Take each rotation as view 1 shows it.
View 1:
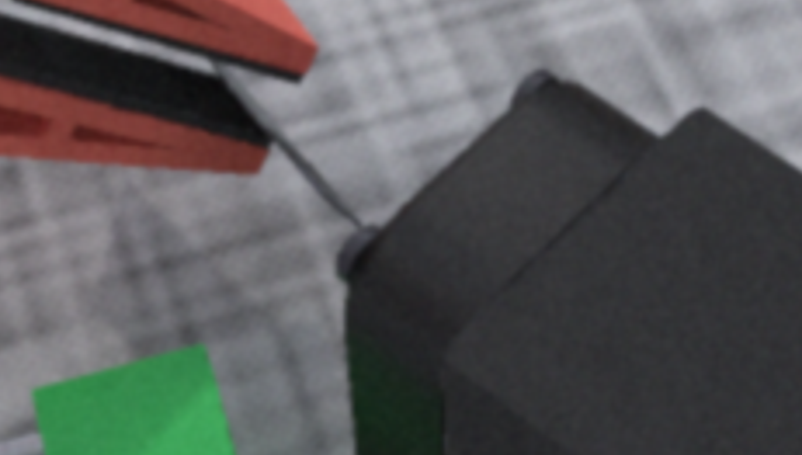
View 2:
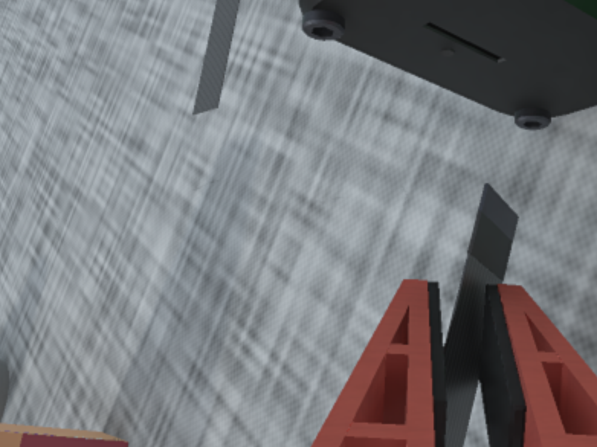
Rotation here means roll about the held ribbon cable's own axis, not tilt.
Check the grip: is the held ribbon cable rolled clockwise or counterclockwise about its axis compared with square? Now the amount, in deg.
24° clockwise
